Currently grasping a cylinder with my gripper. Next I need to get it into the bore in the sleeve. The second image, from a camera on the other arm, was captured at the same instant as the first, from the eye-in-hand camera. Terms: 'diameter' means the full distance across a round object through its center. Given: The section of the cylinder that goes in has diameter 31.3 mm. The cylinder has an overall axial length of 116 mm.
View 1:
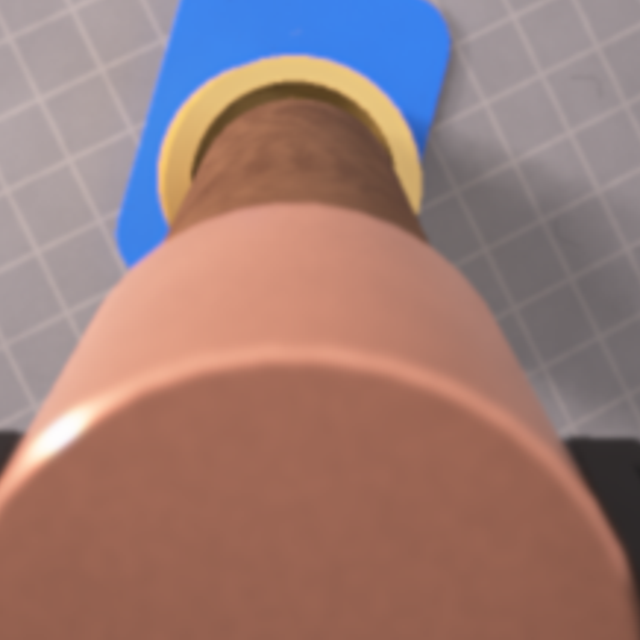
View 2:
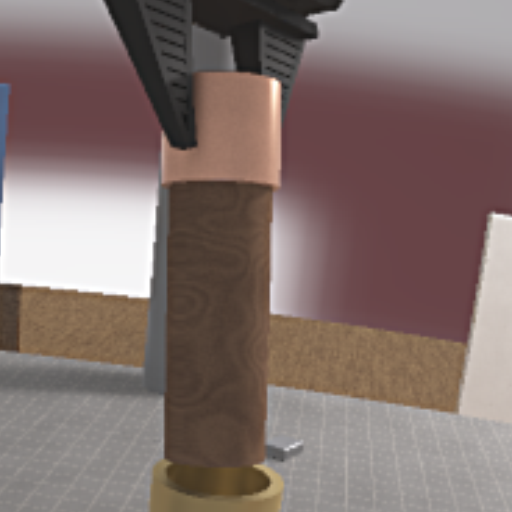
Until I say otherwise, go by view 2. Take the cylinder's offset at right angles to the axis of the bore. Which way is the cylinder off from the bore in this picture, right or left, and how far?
Left, 1.8 mm
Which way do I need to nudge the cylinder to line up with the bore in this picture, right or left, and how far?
Right, 1.8 mm
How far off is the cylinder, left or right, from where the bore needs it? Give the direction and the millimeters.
1.8 mm left
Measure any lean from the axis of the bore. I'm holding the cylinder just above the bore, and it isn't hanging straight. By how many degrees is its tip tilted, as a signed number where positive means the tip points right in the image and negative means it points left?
4.9°
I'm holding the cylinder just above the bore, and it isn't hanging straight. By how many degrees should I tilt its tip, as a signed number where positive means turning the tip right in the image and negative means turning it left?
-4.9°
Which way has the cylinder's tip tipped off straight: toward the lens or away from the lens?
Toward the lens, by 10.0°.
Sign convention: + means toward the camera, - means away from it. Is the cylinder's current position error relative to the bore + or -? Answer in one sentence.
The error is -.
